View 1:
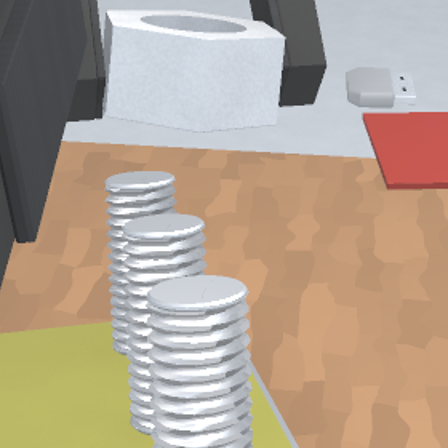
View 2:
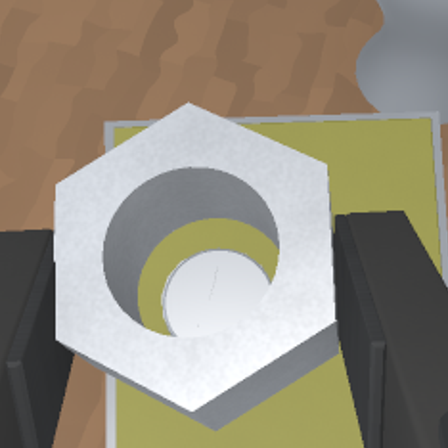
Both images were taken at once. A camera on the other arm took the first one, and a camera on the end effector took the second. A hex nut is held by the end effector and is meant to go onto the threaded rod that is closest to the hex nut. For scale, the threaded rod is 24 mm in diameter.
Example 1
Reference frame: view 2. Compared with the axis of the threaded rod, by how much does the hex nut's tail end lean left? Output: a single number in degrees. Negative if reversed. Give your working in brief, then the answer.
Leading end at (213, 291)
20 mm back along its center line: (190, 251)
If it were straight, that would be at (208, 261)
The difference has a component of 17.9 px left
At about 7.33 px/mm, that's 17.9 / 7.33 = 2.4 mm
Its tail end leans asin(2.4 / 20) = 7° that way, so its leading end points right
Final answer: 7

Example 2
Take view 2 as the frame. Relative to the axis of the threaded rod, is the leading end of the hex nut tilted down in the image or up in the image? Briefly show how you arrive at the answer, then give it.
Leading end at (213, 291)
20 mm back along its center line: (190, 251)
If it were straight, that would be at (208, 261)
The difference has a component of 10.7 px up in the image
At about 7.13 px/mm, that's 10.7 / 7.13 = 1.5 mm
Its tail end leans asin(1.5 / 20) = 4° that way, so its leading end points down in the image
Final answer: down

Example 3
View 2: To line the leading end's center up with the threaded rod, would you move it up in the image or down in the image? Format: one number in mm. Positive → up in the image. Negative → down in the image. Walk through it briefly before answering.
Leading end at (213, 291), threaded rod at (219, 302)
Gap along the axis ≈ 40.7 mm
Pushed straight on, it lands at (220, 332)
Its miss has a component of 29.4 px down in the image
Scale that way ≈ 4.87 px/mm
Offset = 29.4 / 4.87 = 6.0 mm
Final answer: 6.0
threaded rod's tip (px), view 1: (196, 289)
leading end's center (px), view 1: (185, 110)
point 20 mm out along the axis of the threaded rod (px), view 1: (193, 203)
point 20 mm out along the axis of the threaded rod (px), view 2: (215, 281)
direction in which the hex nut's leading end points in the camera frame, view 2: [0.12, 0.25, 0.96]
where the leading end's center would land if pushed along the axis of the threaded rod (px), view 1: (192, 281)
